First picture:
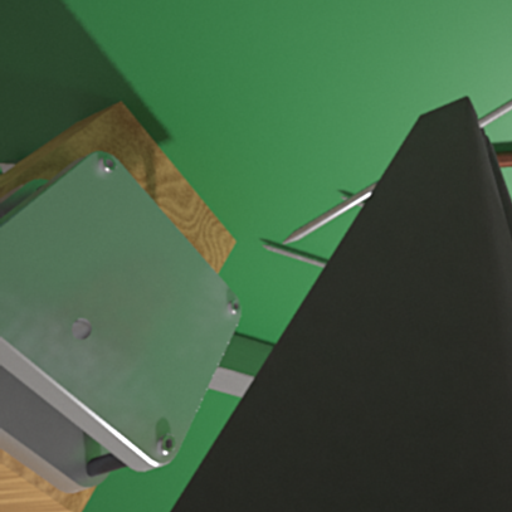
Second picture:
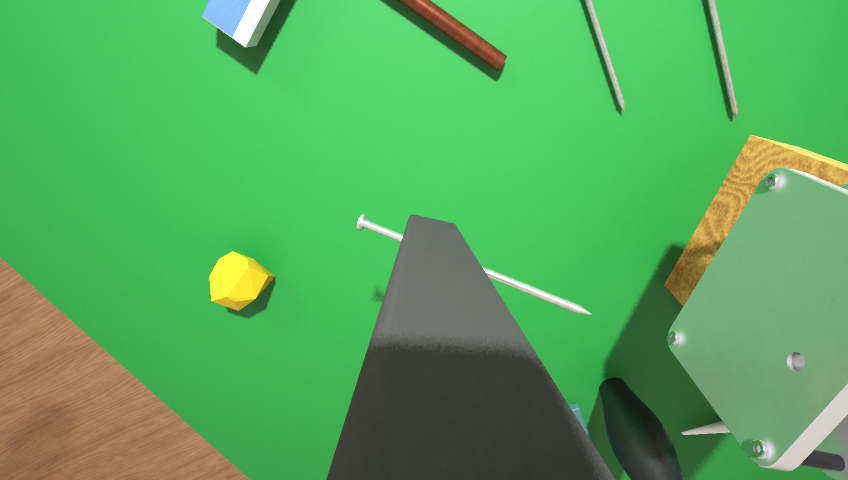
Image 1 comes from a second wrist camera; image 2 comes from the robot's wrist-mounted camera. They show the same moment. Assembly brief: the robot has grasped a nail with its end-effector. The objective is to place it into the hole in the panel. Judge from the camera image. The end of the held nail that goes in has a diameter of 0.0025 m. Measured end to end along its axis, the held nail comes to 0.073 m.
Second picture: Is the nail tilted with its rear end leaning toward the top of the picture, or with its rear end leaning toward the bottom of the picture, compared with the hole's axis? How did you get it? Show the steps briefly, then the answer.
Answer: Tip at x=591, y=314
50 mm back along its center line: x=427, y=248
If it were straight, that would be at x=414, y=278
The difference has a component of 34.9 px toward the top of the picture
At about 3.54 px/mm, that's 34.9 / 3.54 = 9.9 mm
Its rear end leans asin(9.9 / 50) = 11° that way, so its tip points toward the bottom of the picture
Final answer: Up
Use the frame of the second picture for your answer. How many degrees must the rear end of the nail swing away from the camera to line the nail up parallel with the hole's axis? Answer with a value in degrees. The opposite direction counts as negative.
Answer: -19
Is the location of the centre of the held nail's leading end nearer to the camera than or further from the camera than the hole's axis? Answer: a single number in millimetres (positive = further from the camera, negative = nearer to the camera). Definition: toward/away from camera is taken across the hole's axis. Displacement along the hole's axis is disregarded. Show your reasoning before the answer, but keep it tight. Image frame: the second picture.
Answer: The second picture: tip at x=591, y=314, hole at x=795, y=361
The first picture: tip at x=282, y=243, hole at x=81, y=328
Let g be the gap along the axis, d the offset away from the second picture's camera, and s the offset downward in the second picture
s ≈ -1.7 mm
In the second picture it looks 43.6 mm out along the axis: 0.68 g + 0.73 d + 0.01 s = 43.6
In the first picture it looks -2.0 mm across the axis (down is positive): -0.89 d - 0.46 s = -2.0
Solving: g = 60.8 mm, d = 3.1 mm
Final answer: +3.1
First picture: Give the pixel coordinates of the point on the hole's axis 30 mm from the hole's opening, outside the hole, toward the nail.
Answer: x=174, y=293
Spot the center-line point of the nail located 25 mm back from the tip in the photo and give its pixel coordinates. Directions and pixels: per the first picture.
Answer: x=371, y=189
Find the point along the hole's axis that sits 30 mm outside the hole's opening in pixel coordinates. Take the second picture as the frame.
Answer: x=699, y=342
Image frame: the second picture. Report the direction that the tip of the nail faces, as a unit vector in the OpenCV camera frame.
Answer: [0.90, 0.36, -0.23]
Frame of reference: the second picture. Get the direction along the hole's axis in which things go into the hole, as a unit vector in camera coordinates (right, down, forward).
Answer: [0.97, 0.20, 0.11]
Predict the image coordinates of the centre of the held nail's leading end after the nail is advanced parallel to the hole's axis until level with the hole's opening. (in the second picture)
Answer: x=786, y=353
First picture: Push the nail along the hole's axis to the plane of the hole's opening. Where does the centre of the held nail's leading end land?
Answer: x=89, y=318
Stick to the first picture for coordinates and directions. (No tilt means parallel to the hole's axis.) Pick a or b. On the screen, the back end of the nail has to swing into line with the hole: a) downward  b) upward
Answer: a
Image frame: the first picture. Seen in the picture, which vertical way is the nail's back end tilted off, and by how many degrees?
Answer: Up, 11°
